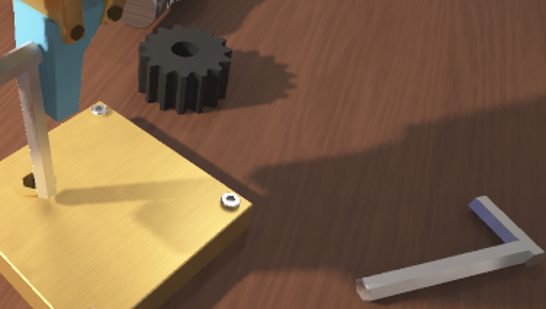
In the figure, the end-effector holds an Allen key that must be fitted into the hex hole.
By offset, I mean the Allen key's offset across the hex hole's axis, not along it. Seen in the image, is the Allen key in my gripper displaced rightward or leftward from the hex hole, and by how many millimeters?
Rightward, 4.5 mm
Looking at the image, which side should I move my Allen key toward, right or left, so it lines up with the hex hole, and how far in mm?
Left, 4.5 mm
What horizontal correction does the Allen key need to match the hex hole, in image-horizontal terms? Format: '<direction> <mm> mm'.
left 4.5 mm
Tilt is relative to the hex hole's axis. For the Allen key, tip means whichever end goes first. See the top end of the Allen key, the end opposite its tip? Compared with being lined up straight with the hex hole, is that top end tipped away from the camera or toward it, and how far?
Toward the camera, 2 degrees.
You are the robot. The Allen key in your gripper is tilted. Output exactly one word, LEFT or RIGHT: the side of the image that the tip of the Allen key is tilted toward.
RIGHT
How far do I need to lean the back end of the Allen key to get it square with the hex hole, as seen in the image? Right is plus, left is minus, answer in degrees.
3°
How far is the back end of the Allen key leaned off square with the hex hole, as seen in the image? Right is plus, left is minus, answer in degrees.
-3°
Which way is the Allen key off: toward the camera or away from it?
Toward the camera, 8.4 mm.
